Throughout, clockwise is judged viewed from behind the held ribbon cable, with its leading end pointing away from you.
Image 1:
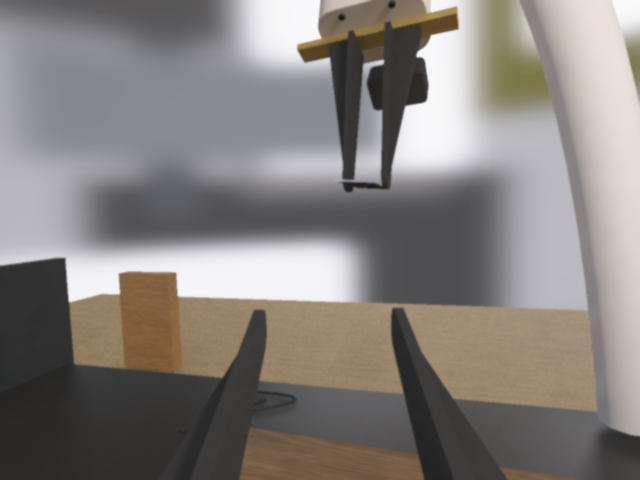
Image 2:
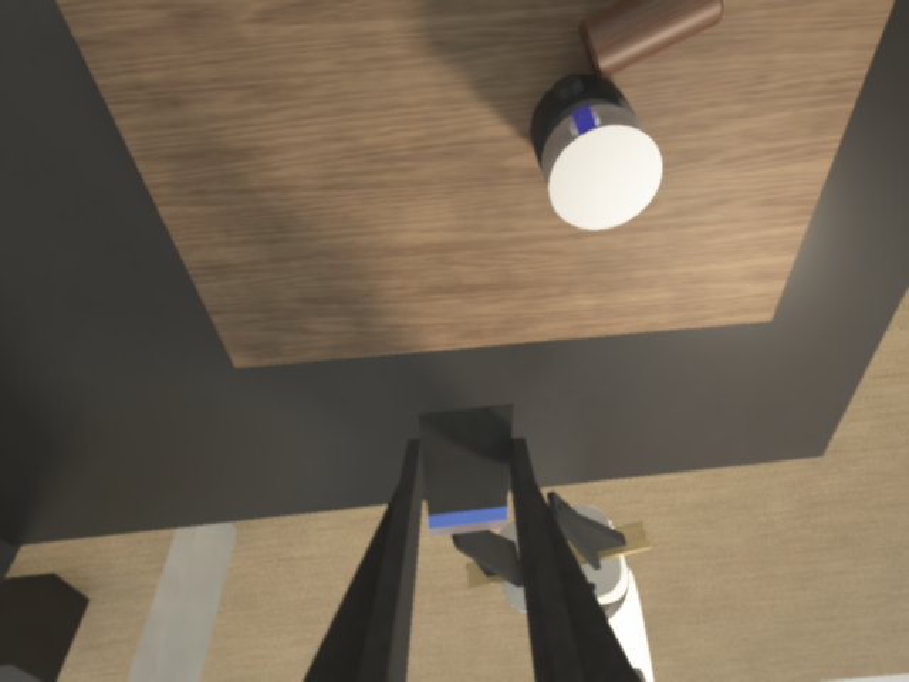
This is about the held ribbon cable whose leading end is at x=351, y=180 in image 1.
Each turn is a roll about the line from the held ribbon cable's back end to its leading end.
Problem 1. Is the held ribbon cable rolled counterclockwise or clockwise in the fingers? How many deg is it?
Counterclockwise, 7°
